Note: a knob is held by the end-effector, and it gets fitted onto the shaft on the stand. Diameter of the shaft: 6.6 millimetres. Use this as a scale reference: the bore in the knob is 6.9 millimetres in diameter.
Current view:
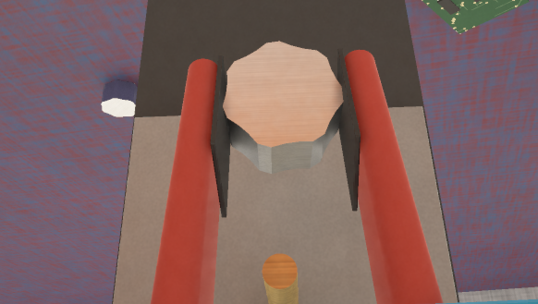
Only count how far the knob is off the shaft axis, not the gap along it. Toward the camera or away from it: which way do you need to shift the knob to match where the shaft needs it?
Toward
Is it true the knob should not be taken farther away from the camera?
Yes
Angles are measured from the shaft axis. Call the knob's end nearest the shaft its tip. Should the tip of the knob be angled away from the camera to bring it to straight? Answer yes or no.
no
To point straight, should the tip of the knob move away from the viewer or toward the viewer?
toward
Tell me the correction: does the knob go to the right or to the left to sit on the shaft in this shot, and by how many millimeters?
To the left, 3 millimeters
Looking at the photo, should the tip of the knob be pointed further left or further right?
It should be pointed further right.
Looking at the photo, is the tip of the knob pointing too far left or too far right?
It's pointing too far left.
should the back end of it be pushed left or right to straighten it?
left
